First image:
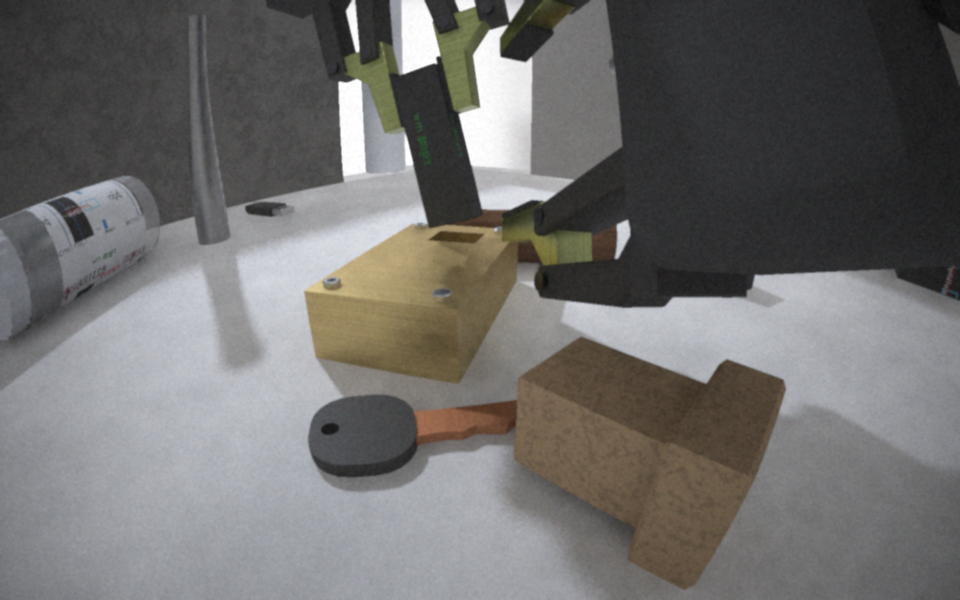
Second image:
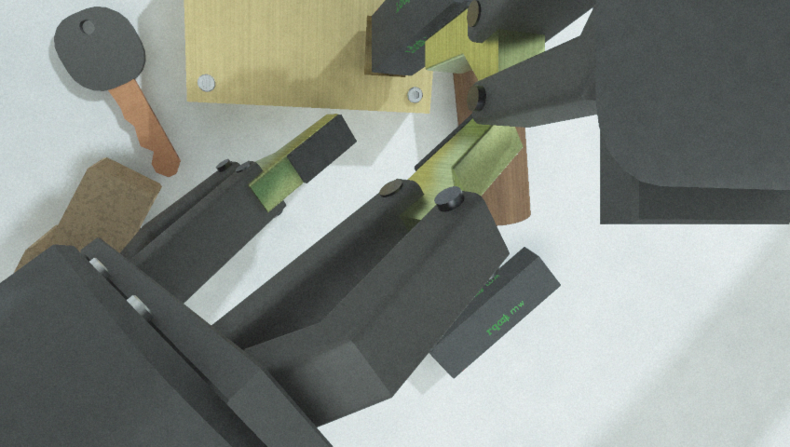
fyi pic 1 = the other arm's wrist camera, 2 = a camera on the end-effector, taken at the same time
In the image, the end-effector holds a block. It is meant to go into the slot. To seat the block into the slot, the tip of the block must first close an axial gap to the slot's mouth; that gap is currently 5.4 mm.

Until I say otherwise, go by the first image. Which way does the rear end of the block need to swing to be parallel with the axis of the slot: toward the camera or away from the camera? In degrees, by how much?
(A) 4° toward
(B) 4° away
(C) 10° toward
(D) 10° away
C
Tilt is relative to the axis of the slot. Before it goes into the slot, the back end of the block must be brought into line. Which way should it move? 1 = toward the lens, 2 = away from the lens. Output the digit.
1
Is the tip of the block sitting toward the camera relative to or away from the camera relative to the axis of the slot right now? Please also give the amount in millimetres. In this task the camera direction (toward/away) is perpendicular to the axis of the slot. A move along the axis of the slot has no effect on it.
away, 0.2 mm
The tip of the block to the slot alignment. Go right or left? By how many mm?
left, 0.1 mm
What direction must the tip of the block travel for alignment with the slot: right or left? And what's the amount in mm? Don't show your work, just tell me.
left, 0.1 mm
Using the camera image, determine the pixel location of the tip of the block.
(456, 221)
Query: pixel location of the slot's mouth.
(456, 236)
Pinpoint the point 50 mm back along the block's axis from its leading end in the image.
(423, 84)
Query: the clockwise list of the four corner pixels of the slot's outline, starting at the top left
(427, 240), (440, 230), (484, 233), (474, 243)
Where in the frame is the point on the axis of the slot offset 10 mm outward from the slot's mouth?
(456, 209)
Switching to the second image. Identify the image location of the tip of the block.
(391, 46)
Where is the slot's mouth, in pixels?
(386, 47)
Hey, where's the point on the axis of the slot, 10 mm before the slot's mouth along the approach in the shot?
(394, 46)
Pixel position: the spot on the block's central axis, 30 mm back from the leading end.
(432, 10)
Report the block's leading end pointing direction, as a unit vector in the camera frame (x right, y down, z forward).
[-0.34, 0.00, 0.94]
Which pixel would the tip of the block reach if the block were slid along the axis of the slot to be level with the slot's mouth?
(387, 47)
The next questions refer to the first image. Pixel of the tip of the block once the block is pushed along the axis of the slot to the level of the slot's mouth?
(456, 236)
